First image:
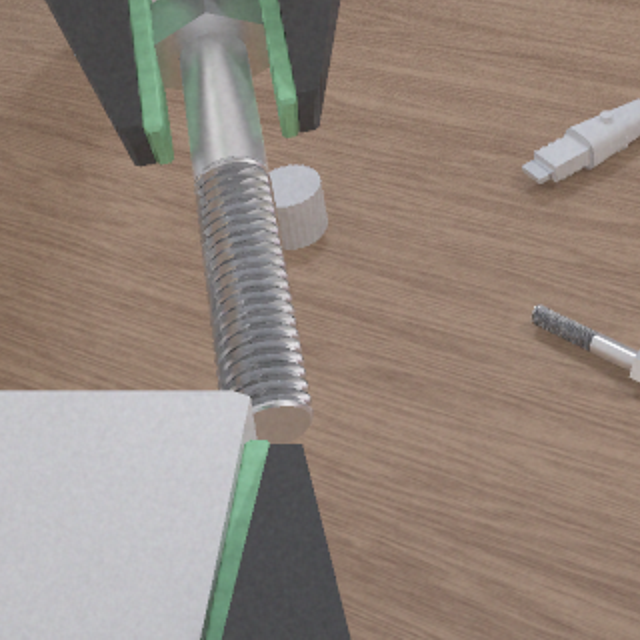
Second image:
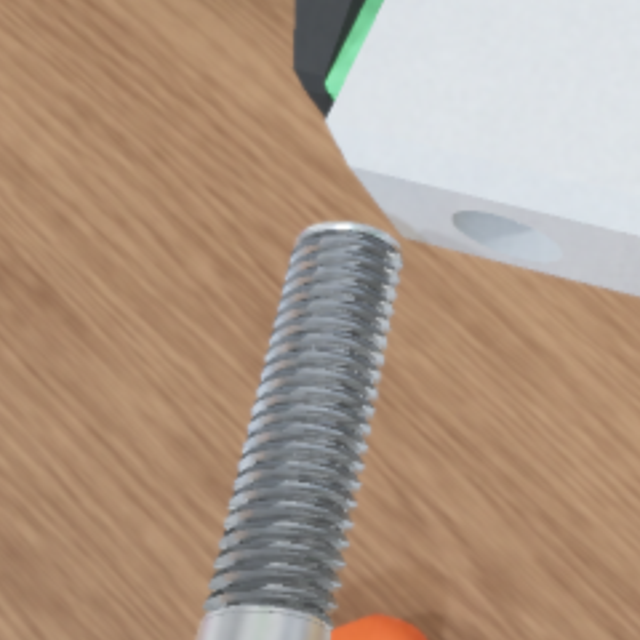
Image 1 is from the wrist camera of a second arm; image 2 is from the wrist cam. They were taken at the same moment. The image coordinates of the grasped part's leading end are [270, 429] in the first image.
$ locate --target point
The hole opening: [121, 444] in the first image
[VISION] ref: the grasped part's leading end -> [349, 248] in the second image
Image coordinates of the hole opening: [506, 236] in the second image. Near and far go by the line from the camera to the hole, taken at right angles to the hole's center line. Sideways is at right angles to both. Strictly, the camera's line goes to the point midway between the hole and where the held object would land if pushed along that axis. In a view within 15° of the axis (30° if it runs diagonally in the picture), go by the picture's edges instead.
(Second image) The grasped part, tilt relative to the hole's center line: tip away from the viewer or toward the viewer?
away
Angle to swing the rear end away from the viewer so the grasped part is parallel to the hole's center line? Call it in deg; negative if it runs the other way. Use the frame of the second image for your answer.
15.9
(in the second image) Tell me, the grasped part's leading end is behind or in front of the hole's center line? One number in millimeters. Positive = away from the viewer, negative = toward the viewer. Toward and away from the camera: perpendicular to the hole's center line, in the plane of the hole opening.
6.6
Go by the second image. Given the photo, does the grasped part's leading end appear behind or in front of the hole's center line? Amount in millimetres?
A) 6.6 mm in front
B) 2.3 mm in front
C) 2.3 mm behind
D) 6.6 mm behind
D
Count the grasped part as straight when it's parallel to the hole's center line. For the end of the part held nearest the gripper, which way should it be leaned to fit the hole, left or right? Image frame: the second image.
left
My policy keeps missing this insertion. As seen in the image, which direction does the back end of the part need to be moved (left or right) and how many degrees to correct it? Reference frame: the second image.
Left, 11.2 degrees
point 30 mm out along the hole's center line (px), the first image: [200, 189]
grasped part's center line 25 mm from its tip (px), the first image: [234, 197]
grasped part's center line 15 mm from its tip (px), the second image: [307, 443]
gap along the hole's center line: 3.0 mm
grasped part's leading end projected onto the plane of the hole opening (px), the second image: [366, 211]
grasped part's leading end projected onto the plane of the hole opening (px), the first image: [264, 460]
